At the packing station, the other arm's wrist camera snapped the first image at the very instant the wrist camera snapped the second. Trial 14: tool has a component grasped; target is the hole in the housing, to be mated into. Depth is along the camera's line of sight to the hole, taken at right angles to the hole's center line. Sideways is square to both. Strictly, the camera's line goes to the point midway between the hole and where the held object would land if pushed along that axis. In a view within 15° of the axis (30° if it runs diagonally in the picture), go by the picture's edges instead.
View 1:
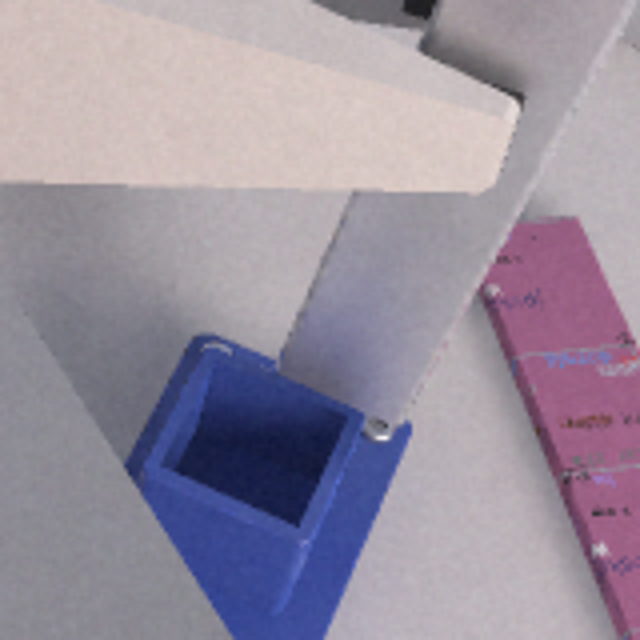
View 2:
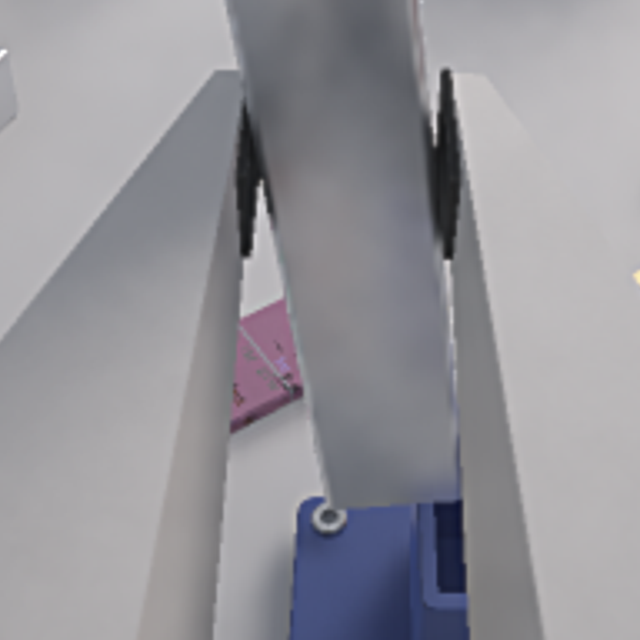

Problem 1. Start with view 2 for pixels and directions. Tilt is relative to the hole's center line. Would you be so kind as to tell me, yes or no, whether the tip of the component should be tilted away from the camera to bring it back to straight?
Yes

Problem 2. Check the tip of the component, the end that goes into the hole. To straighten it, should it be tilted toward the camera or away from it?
Away from it

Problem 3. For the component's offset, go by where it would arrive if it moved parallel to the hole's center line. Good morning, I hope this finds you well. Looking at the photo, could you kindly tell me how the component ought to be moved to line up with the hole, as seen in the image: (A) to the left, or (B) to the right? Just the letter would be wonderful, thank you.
B

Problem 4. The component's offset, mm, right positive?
-17.7 mm

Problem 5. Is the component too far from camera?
Yes

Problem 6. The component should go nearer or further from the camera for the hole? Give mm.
Nearer, 5.6 mm.

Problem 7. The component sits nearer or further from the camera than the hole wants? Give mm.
Further, 5.6 mm.

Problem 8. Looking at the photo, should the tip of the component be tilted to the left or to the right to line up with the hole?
To the left.

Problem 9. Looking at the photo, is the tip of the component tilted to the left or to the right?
To the right.

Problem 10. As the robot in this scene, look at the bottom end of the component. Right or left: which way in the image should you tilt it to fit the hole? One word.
left
